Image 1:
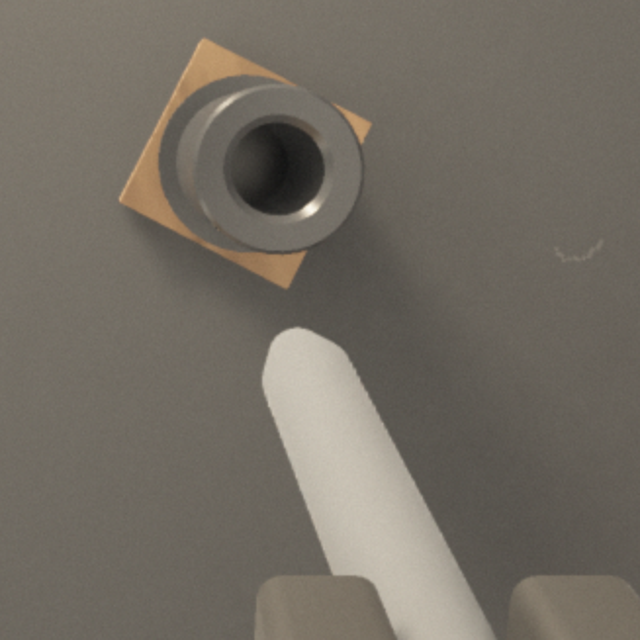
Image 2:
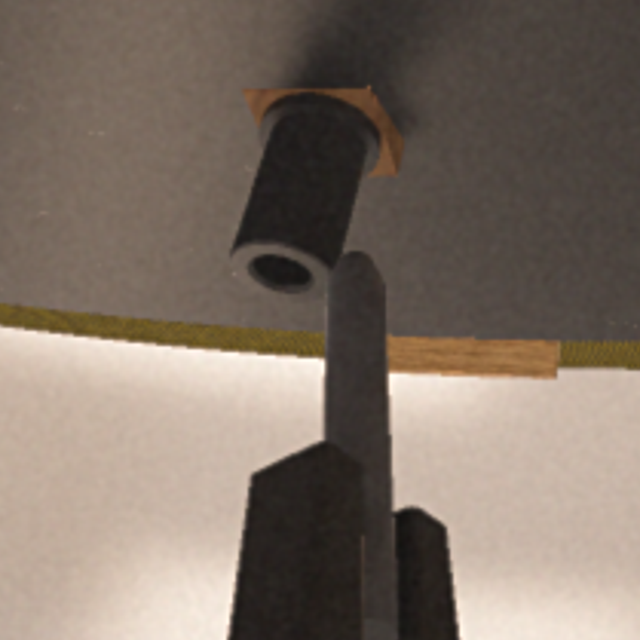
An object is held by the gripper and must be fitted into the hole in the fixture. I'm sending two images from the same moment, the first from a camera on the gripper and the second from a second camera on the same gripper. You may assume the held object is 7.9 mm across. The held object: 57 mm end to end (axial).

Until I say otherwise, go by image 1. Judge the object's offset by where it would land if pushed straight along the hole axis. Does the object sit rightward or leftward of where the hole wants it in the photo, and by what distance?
Rightward, 0.9 mm
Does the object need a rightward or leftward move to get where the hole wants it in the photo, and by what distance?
Leftward, 0.9 mm
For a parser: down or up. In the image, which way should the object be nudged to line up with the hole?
up
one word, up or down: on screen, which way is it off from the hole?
down
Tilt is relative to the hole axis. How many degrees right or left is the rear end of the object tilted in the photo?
4° right.
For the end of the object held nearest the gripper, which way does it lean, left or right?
right
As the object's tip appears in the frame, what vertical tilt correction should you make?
Tip tilted down
